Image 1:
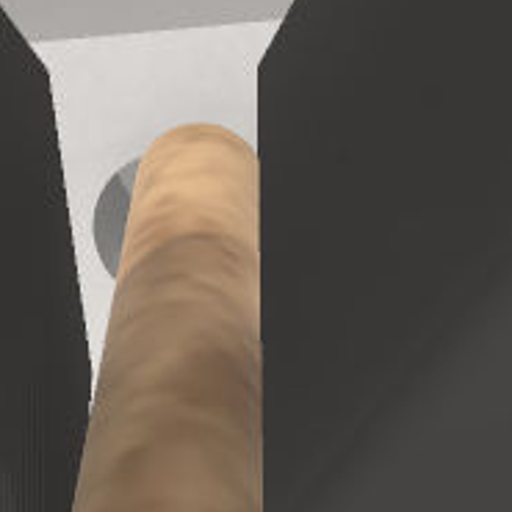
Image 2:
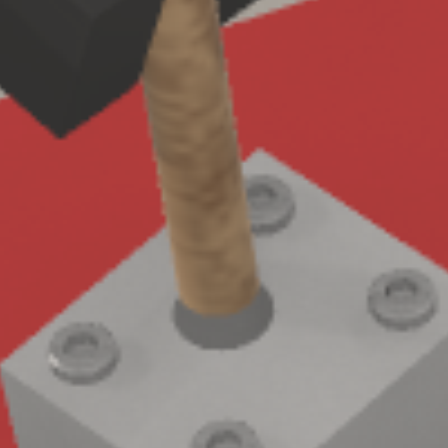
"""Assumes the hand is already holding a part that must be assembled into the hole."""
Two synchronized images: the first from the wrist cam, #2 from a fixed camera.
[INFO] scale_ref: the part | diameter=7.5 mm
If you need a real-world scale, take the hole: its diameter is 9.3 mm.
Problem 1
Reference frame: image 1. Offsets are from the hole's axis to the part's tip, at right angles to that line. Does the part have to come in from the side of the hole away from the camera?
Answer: No
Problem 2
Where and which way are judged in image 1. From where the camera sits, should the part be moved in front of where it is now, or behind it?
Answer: behind
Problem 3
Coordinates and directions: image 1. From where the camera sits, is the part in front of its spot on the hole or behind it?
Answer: in front
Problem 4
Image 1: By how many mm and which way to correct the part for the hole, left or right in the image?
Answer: 1.2 mm left
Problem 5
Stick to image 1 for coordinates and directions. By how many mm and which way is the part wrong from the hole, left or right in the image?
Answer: 1.2 mm right
